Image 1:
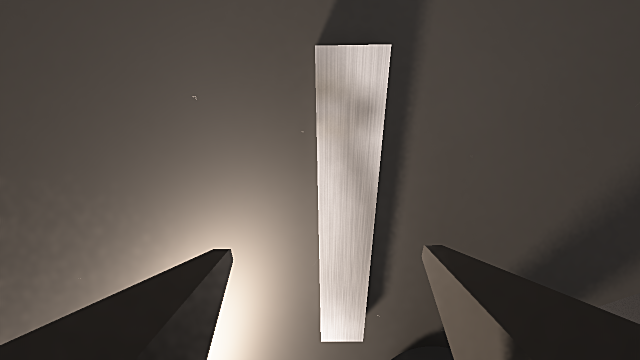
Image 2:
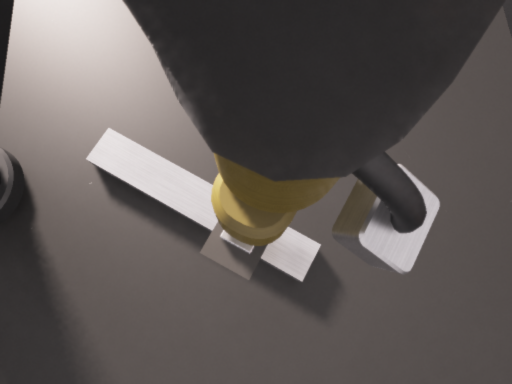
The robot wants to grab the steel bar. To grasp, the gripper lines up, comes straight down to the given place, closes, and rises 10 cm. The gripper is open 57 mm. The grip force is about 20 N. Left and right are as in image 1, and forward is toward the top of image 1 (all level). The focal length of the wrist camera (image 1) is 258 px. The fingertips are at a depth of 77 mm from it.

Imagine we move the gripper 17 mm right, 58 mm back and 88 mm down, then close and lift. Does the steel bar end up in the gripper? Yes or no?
Yes

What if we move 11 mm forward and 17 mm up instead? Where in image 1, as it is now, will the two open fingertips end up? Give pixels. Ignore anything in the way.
[201, 266] and [458, 262]

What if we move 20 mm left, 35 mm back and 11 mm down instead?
[203, 302] and [346, 300]

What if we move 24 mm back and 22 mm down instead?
[257, 262] and [393, 260]

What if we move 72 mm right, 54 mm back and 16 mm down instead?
[422, 322] and [552, 320]

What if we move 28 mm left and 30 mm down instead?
[186, 201] and [326, 198]

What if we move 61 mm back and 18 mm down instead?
[263, 327] and [386, 326]

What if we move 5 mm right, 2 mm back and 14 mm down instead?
[259, 230] and [421, 227]

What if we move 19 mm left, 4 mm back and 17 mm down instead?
[197, 230] and [352, 227]
